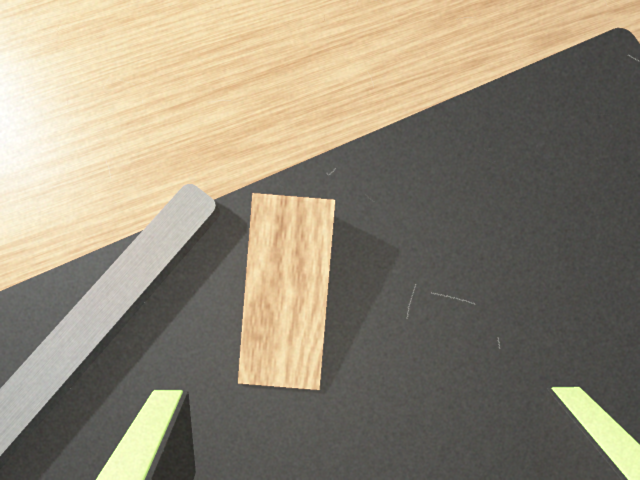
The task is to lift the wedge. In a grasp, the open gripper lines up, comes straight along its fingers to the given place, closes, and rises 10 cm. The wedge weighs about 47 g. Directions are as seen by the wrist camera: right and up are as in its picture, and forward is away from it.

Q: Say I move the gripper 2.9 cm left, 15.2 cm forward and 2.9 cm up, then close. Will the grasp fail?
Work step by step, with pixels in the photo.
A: Open fingertips: (216, 269) and (361, 268)
Their height above the table: 1.3 cm
Way in: clear.
The fingers overlap it by 1.1 cm from their tips.
Width at the pads: 4.7 cm
Once gripped, the pads press on it about 5° from head-on.
Weight: about 47 g
Center of mass: (289, 269)
The pads can hold that.
Answer: No.

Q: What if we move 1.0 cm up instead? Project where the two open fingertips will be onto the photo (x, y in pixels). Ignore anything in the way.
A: (192, 391) and (538, 388)
